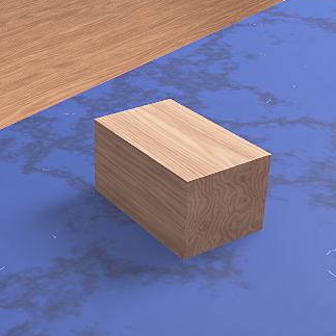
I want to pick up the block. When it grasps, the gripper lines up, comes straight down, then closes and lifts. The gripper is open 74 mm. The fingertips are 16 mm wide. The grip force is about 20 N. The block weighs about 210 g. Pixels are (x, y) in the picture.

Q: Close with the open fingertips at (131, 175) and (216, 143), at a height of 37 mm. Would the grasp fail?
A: No
